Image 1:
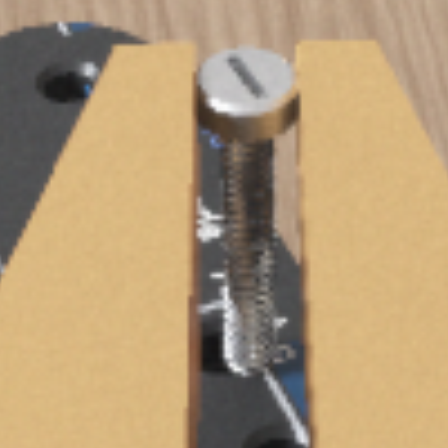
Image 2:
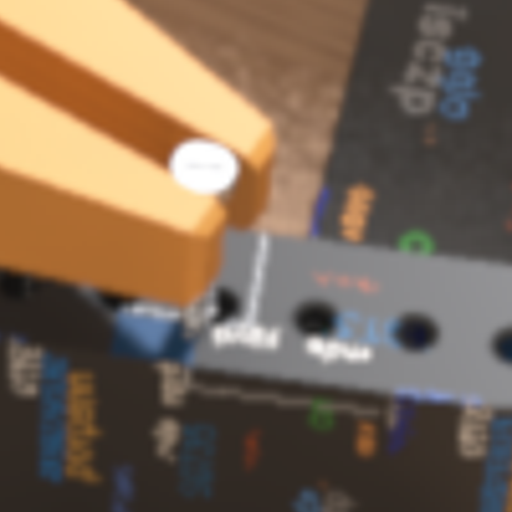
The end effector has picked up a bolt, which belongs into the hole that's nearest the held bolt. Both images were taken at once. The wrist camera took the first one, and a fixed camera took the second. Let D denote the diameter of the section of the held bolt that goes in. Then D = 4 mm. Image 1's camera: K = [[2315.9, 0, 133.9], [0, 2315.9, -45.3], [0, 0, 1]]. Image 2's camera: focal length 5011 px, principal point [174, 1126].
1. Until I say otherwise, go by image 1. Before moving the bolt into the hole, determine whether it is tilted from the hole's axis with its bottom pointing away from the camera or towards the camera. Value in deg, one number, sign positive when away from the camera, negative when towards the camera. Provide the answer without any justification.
0
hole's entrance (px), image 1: [220, 346]
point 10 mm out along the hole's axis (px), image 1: [218, 250]

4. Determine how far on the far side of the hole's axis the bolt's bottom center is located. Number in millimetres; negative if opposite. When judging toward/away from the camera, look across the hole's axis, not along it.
-1.6
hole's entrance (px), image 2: [216, 306]
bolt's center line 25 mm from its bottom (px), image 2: [202, 181]
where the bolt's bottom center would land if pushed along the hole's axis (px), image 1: [251, 360]
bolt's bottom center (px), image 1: [251, 358]
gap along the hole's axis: 0.1 mm

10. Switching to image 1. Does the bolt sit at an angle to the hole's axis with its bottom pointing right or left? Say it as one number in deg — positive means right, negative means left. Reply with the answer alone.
0
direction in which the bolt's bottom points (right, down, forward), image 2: [-0.03, 0.48, 0.88]
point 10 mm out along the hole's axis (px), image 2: [219, 254]
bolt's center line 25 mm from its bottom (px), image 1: [246, 107]
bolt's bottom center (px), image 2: [195, 313]
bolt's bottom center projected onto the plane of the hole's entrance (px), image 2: [195, 313]

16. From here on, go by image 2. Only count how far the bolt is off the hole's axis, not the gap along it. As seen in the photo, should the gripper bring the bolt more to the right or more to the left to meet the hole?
It should bring it more to the right.

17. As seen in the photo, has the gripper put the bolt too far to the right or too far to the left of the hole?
It has put it too far to the left.
